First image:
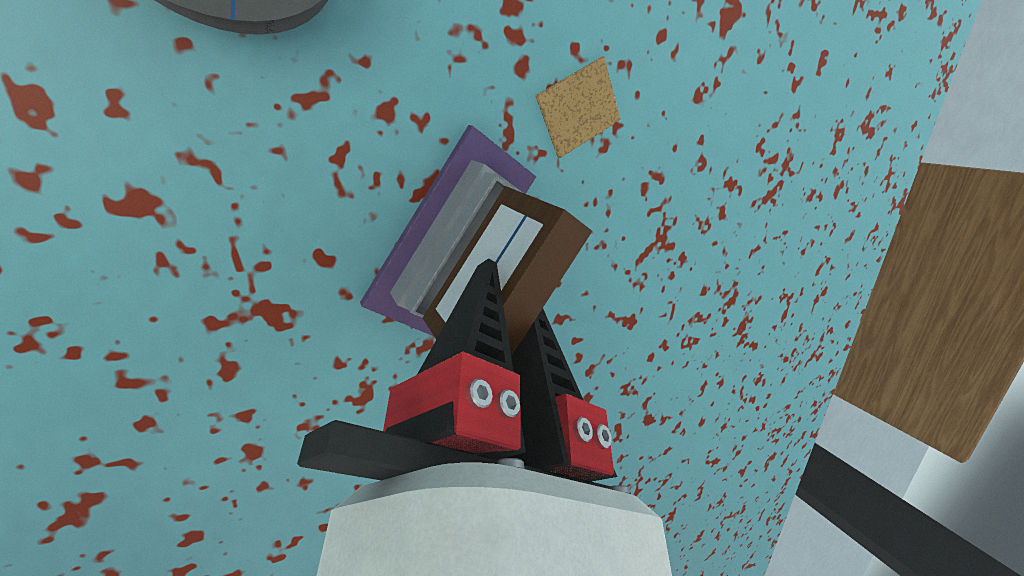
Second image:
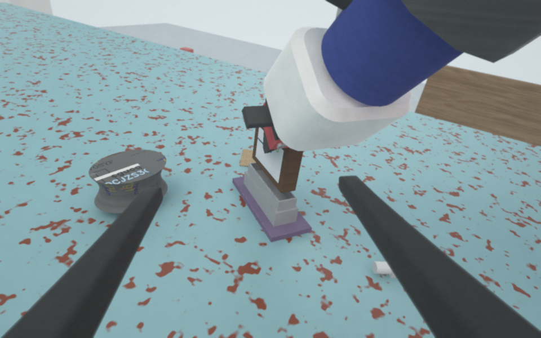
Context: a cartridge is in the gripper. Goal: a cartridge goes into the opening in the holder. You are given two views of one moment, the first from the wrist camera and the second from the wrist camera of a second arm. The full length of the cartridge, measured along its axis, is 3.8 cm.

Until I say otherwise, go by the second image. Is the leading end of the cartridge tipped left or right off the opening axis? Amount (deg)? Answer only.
0°
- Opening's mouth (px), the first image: [470, 255]
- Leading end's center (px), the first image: [476, 260]
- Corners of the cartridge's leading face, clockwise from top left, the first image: [504, 185], [529, 204], [450, 330], [422, 317]
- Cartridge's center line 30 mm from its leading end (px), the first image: [514, 292]
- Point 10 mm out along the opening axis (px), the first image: [480, 263]
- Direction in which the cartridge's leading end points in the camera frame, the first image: [-0.44, -0.35, 0.83]
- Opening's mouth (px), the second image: [271, 179]
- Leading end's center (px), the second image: [272, 173]
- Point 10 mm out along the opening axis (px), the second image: [272, 169]
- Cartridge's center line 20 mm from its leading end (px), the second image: [275, 151]
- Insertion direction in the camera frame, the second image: [-0.12, 0.85, 0.51]
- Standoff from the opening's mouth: 6.2 mm
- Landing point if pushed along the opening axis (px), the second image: [271, 179]
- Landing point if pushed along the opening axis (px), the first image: [470, 255]
